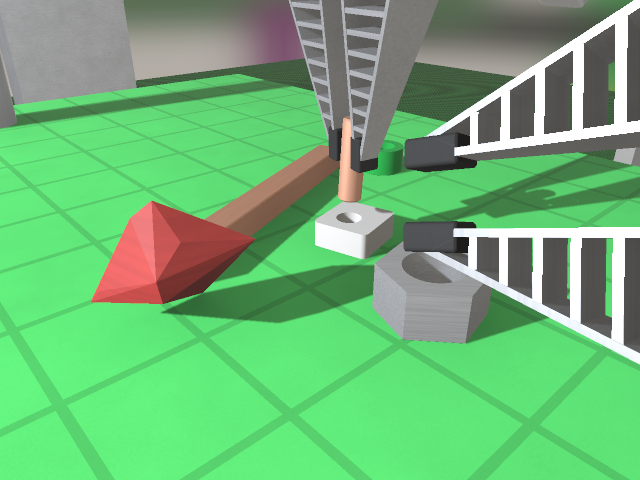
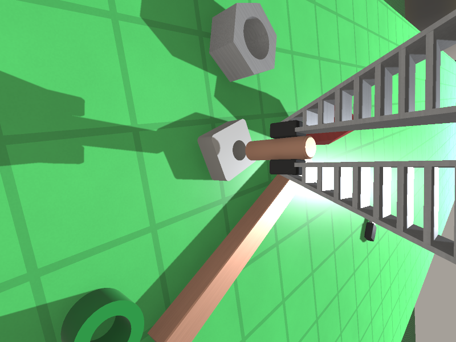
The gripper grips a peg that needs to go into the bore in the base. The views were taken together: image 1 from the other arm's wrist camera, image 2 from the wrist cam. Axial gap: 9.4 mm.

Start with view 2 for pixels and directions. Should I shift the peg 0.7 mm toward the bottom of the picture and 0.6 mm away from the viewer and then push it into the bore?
No. That move goes the wrong way. Swing the peg's tail end 3.1° away from the viewer, pivoting on its tip. Shift the peg 0.7 mm toward the top of the picture and 0.6 mm away from the viewer. Then slide it straight in.
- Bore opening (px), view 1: [348, 217]
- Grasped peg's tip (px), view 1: [349, 198]
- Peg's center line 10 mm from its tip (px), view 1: [351, 178]
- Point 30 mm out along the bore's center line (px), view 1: [350, 157]
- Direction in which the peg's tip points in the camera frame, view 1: [-0.05, 0.90, 0.43]
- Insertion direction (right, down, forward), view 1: [0.00, 0.89, 0.45]
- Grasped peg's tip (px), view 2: [250, 150]
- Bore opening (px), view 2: [239, 150]
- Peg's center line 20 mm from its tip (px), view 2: [278, 149]
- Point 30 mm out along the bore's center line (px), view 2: [281, 147]
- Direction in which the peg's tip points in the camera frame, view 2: [-0.67, -0.01, 0.75]
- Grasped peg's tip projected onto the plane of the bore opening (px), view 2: [239, 151]
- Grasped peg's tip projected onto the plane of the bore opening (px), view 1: [349, 216]

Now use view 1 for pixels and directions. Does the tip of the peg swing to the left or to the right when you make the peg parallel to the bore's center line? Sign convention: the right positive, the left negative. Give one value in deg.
2.6
